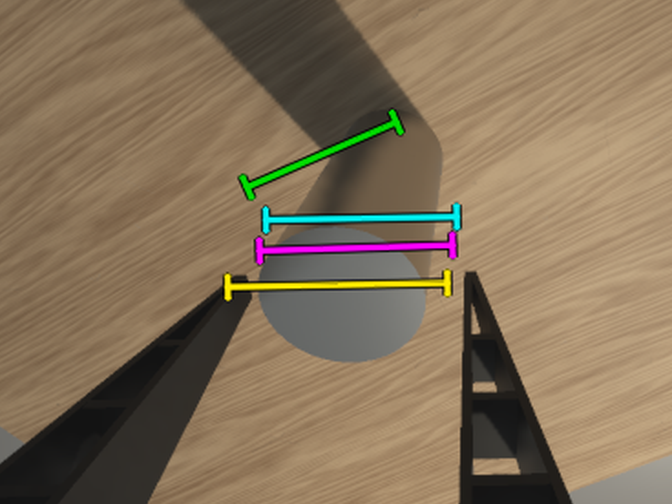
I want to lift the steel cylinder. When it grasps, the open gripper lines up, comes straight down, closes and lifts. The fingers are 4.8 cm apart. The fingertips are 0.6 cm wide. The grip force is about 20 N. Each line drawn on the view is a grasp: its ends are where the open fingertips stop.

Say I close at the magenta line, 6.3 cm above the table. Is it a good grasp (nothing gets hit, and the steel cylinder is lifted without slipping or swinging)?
Yes
